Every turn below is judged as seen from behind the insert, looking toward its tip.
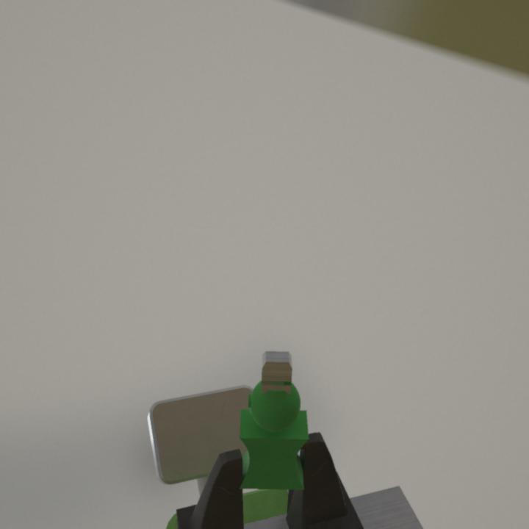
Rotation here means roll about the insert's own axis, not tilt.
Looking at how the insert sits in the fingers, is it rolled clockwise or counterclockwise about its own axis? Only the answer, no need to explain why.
Counterclockwise
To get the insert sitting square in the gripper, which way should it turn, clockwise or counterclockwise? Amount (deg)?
16.5 deg clockwise
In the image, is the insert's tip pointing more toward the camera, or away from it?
Toward
